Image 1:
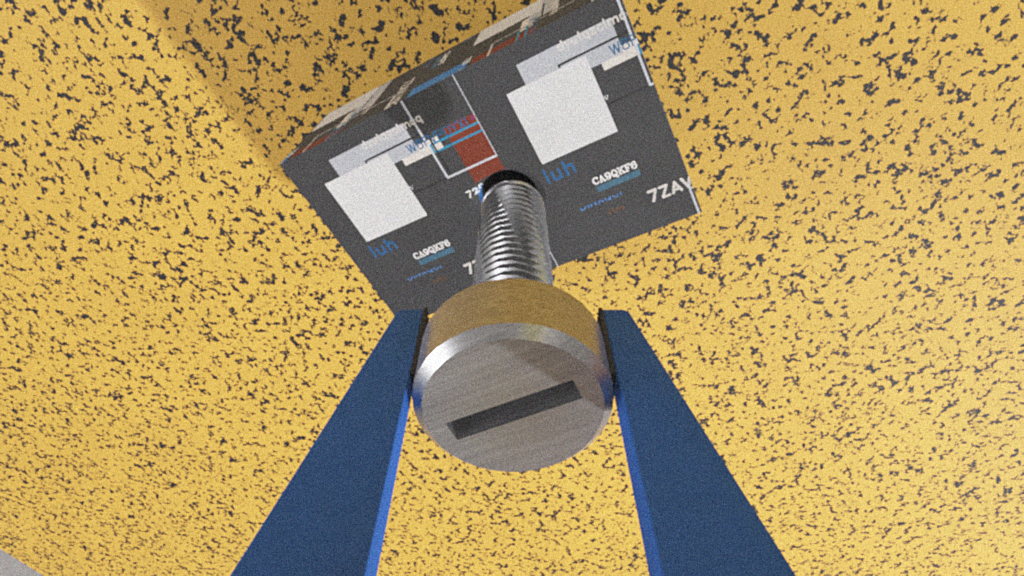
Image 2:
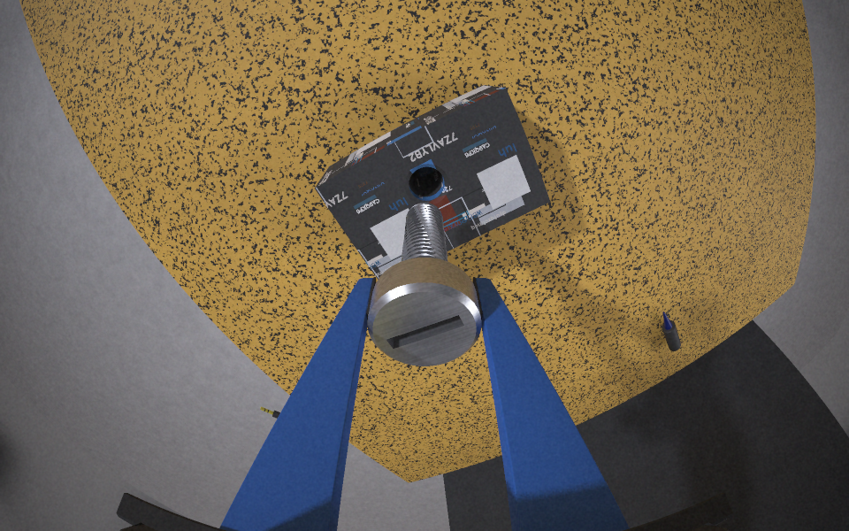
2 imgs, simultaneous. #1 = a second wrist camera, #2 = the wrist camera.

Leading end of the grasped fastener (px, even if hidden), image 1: (512, 208)
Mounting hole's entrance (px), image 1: (508, 200)
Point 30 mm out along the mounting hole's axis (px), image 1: (498, 259)
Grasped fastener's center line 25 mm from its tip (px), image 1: (512, 261)
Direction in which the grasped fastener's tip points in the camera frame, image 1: [0.00, -0.55, 0.84]
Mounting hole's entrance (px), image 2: (427, 185)
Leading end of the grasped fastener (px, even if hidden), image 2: (424, 218)
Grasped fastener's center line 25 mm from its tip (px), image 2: (424, 248)
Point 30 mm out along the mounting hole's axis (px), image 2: (433, 208)
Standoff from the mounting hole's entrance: 20.1 mm
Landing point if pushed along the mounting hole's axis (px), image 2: (421, 202)
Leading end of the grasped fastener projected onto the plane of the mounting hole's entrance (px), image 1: (518, 173)
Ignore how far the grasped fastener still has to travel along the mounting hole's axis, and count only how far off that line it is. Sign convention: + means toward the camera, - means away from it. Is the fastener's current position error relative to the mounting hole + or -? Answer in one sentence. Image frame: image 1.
The error is +.
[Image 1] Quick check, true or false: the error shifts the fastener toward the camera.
True
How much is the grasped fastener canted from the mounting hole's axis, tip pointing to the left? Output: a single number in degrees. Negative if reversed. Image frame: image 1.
+4.1
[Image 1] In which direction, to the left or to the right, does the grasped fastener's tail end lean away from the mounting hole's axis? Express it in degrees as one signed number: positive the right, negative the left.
+4.1
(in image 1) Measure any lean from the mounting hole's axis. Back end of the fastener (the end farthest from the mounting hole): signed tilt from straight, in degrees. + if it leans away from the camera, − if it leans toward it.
-2.9°
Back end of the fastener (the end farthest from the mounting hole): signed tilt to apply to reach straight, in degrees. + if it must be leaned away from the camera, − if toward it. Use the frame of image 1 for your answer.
2.9°
